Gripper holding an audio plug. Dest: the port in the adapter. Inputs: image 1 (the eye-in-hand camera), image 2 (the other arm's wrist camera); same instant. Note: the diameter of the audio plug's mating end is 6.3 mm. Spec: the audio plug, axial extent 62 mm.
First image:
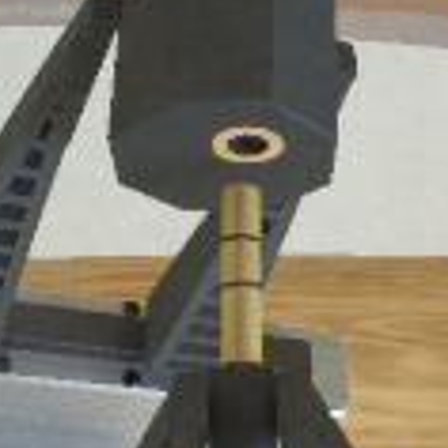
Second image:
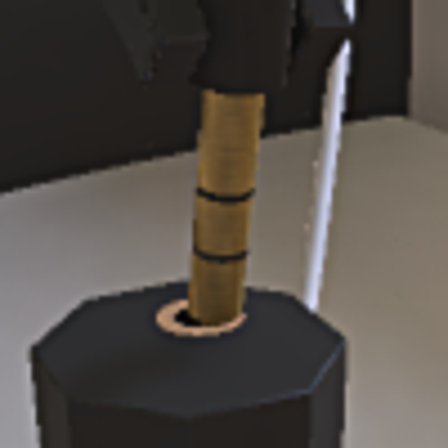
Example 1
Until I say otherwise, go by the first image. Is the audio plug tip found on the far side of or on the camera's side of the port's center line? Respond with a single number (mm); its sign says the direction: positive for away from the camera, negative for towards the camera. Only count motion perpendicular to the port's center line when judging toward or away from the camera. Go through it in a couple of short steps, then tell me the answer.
The first image: leading end at (239, 186), port at (247, 145)
The second image: leading end at (214, 316), port at (199, 316)
Let g be the gap along the axis, d the offset away from the first image's camera, and s the offset to the right in the first image
s ≈ -1.1 mm
In the first image it looks 6.6 mm out along the axis: 0.86 g + 0.51 d = 6.6
In the second image it looks 0.0 mm out along the axis: 0.91 g - 0.39 d + 0.15 s = 0.0
Solving: g = 3.3 mm, d = 7.3 mm
Final answer: +7.3
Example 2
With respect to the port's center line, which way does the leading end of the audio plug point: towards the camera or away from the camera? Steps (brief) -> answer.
Leading end at (239, 186)
30 mm back along its center line: (241, 371)
If it were straight, that would be at (236, 363)
The difference has a component of 9.5 px away from the camera
At about 2.11 px/mm, that's 9.5 / 2.11 = 4.5 mm
Its tail end leans asin(4.5 / 30) = 9° that way, so its leading end points towards the camera
Final answer: Towards
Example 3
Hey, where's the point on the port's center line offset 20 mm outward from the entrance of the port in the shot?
(245, 262)
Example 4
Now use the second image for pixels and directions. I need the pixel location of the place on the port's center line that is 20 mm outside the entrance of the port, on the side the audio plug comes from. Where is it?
(197, 162)
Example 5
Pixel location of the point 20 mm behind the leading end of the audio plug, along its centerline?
(227, 162)
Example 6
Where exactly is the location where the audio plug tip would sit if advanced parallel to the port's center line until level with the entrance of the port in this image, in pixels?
(214, 341)
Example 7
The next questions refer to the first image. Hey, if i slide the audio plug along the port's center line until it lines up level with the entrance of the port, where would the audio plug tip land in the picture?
(240, 168)
